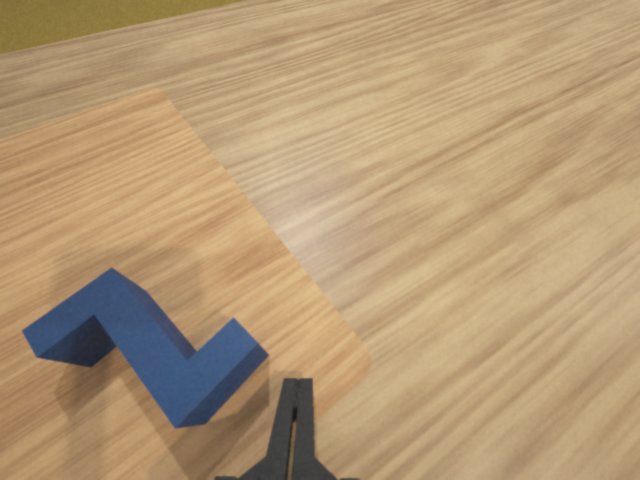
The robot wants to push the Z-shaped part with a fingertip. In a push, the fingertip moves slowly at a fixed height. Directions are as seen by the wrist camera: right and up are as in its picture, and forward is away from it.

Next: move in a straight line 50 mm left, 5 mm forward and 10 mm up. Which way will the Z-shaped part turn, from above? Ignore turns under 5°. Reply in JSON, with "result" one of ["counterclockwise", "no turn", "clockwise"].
{"result": "no turn"}
